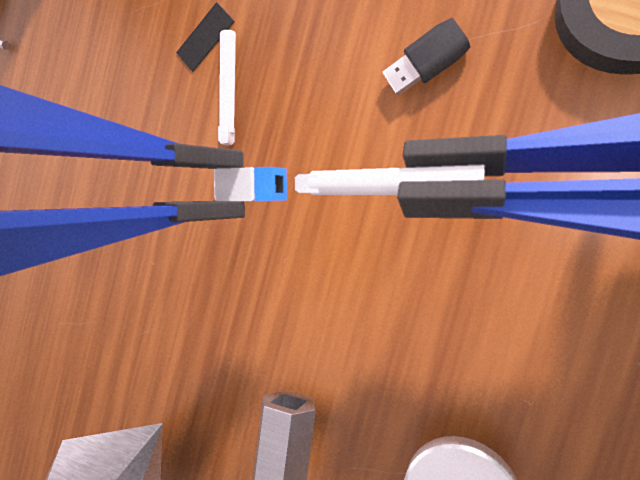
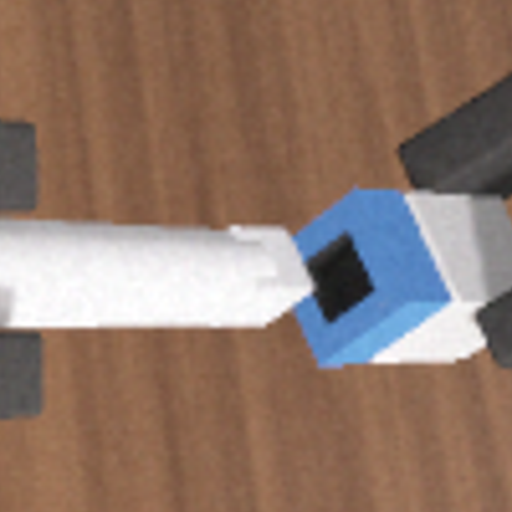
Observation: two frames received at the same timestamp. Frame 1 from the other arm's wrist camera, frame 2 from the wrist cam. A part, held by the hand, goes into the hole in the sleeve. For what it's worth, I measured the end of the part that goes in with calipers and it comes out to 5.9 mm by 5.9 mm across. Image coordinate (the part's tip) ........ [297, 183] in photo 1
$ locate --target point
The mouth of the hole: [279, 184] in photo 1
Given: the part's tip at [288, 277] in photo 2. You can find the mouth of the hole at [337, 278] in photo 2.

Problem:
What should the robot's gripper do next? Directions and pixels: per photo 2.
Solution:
It's lined up and straight, so slide it straight in.
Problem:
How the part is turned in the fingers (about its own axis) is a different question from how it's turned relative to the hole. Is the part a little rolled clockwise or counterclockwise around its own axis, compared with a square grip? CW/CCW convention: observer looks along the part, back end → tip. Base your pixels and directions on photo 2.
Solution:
counterclockwise
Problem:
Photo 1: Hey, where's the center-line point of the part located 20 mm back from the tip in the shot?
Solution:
[353, 182]
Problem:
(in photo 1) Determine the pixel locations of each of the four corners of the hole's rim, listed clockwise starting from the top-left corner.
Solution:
[275, 174], [283, 175], [283, 193], [275, 193]
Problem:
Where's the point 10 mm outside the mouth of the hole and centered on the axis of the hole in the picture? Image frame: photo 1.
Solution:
[305, 183]
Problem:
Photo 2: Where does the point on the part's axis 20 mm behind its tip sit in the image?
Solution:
[126, 275]
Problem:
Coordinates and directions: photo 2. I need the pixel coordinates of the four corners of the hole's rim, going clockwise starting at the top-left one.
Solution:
[299, 265], [347, 229], [376, 291], [327, 326]
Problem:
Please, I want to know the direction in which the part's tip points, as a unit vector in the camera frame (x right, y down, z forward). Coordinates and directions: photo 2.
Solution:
[0.57, -0.10, 0.81]
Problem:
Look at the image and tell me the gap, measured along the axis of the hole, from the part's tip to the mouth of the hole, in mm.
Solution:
6.9
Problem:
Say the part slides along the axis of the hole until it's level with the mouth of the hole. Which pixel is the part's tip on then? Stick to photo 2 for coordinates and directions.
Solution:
[338, 278]
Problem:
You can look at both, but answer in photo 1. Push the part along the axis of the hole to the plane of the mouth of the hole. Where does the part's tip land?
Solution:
[279, 184]
